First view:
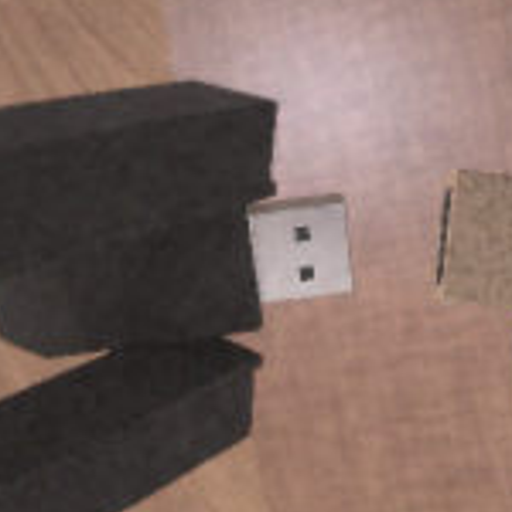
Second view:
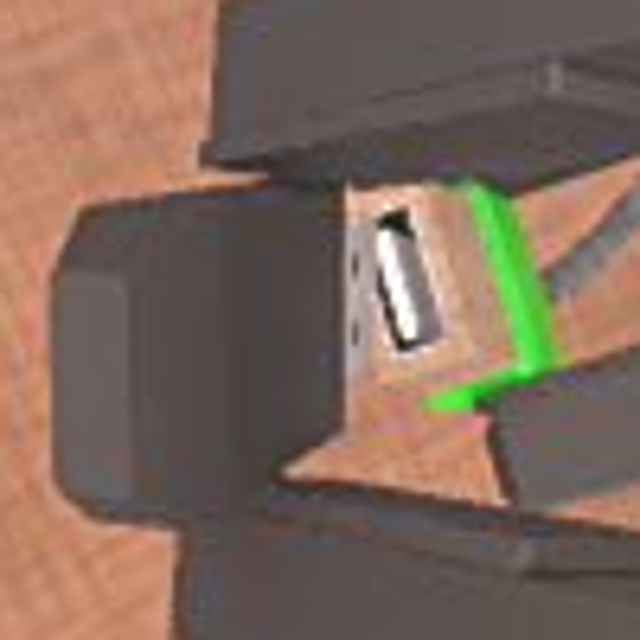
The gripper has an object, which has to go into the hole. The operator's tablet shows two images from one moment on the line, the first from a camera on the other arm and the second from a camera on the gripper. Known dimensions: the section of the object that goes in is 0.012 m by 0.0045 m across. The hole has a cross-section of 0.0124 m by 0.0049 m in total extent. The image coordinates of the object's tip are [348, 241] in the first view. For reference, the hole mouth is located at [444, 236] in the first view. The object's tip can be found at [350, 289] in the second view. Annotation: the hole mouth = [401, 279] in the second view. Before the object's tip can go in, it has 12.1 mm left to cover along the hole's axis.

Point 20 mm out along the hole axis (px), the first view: [287, 219]
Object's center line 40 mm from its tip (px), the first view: [39, 283]
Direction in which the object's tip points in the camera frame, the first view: [0.97, -0.13, 0.19]
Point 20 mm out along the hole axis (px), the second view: [305, 253]
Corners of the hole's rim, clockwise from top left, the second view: [356, 222], [406, 203], [446, 338], [395, 356]
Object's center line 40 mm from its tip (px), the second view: [140, 366]
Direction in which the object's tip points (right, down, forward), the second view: [0.46, -0.20, 0.86]
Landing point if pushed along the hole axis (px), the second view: [404, 302]
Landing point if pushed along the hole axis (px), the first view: [442, 251]
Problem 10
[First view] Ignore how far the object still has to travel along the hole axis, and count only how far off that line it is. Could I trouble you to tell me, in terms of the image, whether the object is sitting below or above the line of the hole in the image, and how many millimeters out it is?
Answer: Below, 2 mm
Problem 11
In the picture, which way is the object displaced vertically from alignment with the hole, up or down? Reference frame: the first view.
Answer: Down
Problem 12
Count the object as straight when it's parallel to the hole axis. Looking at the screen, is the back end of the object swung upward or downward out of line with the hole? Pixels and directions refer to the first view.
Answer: downward
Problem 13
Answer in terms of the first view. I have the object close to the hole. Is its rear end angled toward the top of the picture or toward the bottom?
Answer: Bottom
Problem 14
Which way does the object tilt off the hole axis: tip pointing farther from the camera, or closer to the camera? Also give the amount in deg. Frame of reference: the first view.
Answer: Farther, 2°
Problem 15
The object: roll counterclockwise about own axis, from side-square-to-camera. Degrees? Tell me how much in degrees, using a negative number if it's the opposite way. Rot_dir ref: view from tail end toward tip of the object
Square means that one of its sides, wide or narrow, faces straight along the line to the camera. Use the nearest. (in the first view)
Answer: -21
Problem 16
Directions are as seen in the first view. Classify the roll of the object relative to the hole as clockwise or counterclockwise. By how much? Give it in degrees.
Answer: Clockwise, 22°
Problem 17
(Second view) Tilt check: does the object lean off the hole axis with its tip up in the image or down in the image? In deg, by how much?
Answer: Up, 10°
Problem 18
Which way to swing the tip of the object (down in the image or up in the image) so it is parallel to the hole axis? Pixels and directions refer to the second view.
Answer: Down
